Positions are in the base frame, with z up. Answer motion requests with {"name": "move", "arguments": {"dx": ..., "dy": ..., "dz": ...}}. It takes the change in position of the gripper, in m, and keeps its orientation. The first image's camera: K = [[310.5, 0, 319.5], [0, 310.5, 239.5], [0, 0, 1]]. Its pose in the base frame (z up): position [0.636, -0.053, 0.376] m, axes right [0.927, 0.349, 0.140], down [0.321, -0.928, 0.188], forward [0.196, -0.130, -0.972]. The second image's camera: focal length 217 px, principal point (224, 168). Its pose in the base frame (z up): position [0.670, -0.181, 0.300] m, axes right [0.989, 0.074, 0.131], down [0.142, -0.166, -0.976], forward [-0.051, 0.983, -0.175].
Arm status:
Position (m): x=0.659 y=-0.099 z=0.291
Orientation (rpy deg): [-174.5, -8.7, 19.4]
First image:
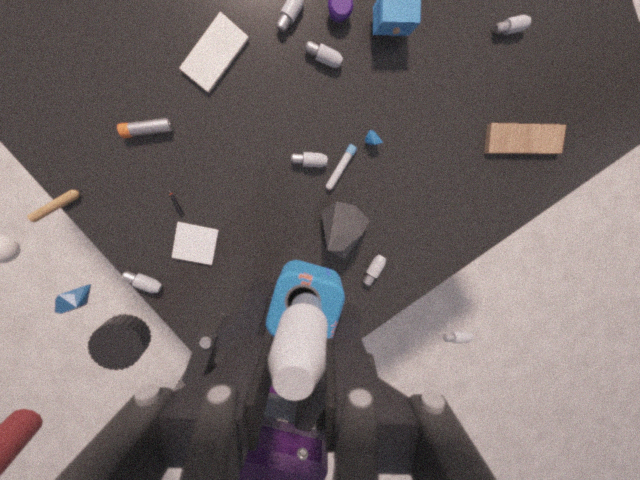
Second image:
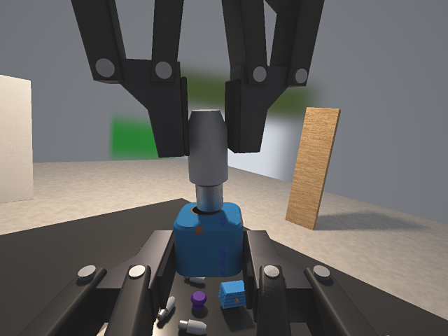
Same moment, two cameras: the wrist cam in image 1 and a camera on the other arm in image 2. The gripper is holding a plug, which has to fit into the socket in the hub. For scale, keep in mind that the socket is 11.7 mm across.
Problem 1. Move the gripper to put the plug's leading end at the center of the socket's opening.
{"name": "move", "arguments": {"dx": -0.002, "dy": 0.001, "dz": -0.001}}
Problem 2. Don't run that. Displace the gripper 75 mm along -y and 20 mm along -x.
{"name": "move", "arguments": {"dx": -0.020, "dy": -0.075, "dz": 0.000}}
